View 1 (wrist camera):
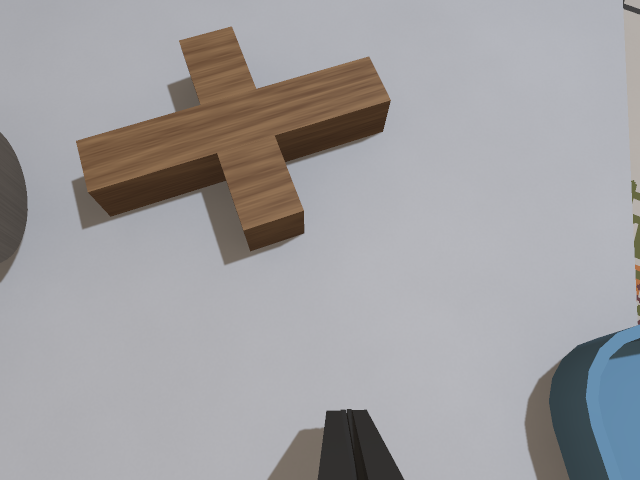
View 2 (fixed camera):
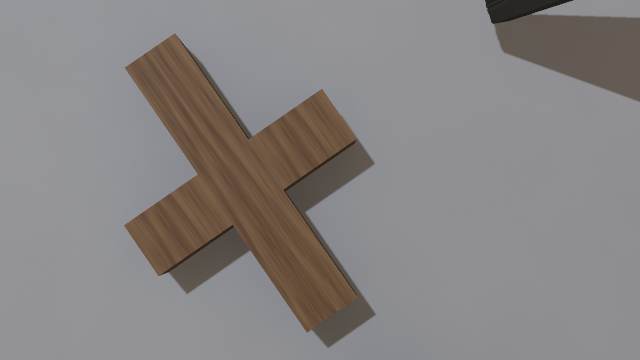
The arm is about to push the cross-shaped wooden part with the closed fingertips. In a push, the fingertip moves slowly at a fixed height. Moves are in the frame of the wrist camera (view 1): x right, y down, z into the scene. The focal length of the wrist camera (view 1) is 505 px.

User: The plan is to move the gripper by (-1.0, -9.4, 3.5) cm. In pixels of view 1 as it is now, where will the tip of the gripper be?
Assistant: (309, 97)

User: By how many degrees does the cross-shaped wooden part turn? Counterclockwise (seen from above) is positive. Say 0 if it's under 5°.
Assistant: 19

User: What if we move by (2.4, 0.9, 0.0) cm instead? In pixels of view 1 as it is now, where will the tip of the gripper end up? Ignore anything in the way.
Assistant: (437, 453)
